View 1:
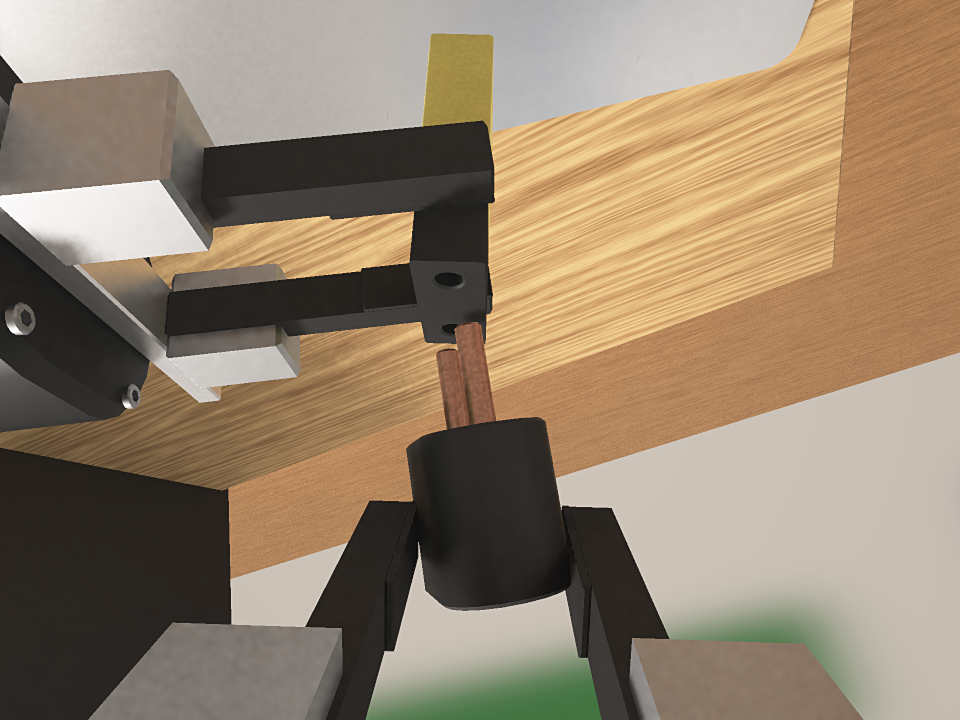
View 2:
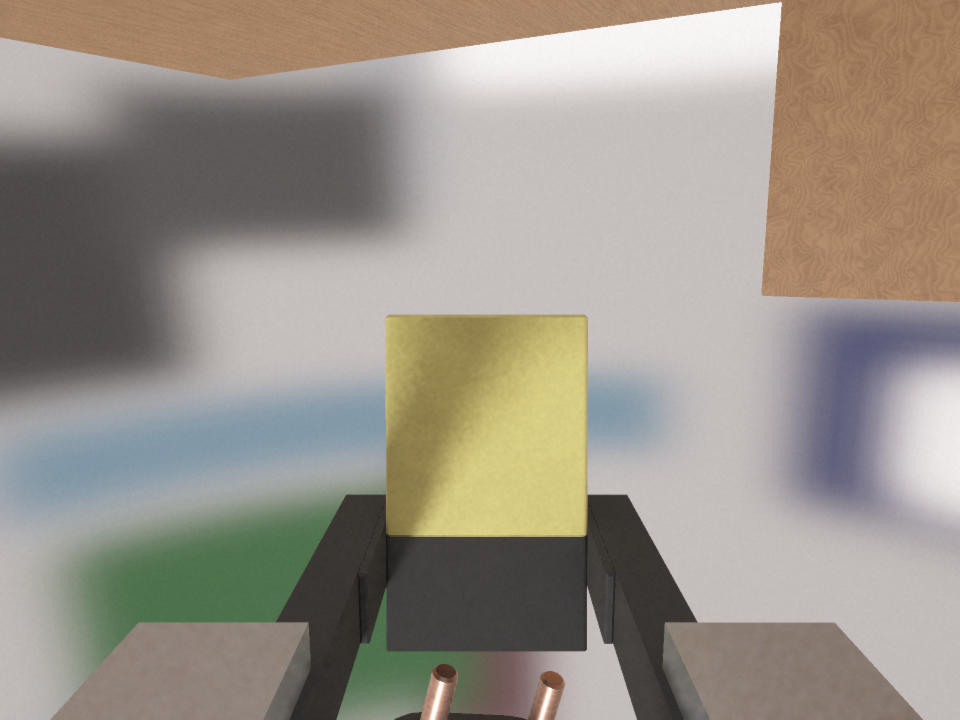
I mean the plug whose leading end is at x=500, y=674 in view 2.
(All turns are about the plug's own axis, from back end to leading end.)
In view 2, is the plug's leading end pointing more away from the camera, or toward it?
Toward
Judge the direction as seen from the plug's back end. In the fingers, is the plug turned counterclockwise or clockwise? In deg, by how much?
14.2° clockwise
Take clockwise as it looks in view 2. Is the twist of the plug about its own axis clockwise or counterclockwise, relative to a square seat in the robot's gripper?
Counterclockwise
